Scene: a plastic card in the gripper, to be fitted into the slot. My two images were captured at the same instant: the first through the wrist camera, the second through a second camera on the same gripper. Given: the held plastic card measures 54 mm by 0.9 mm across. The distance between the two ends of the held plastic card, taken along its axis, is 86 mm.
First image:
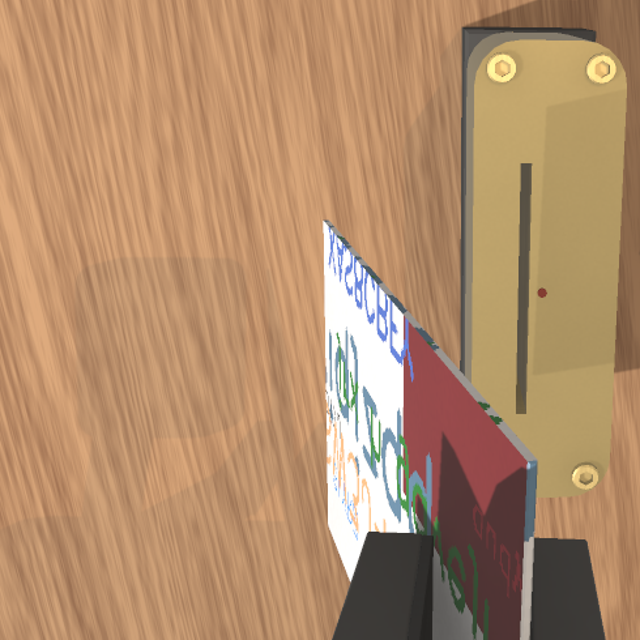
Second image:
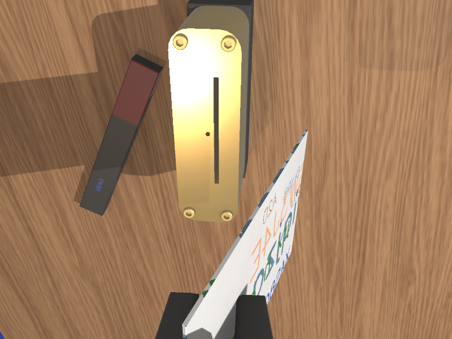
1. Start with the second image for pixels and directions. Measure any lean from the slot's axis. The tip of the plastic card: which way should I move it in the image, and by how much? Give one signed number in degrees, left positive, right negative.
17°
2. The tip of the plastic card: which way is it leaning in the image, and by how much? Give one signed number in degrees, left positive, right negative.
-17°
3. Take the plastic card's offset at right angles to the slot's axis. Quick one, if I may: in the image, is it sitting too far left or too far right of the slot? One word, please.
right
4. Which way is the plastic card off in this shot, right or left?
It's off to the right.
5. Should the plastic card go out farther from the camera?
Yes
